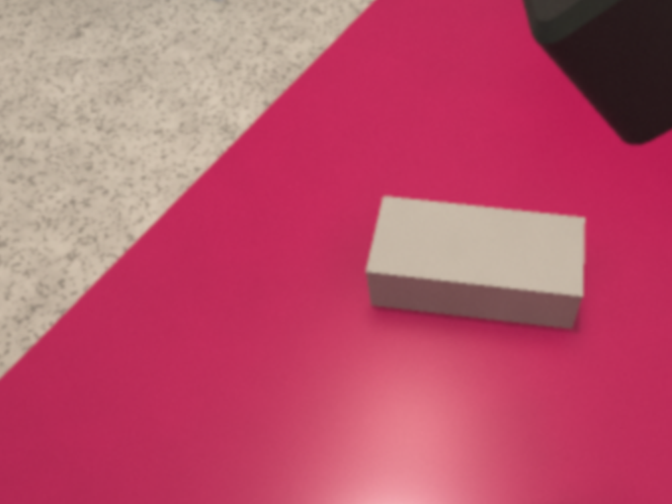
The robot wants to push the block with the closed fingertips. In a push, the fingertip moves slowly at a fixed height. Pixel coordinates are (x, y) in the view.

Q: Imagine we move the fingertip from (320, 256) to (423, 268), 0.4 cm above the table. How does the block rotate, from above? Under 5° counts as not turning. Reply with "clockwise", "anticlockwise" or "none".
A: none
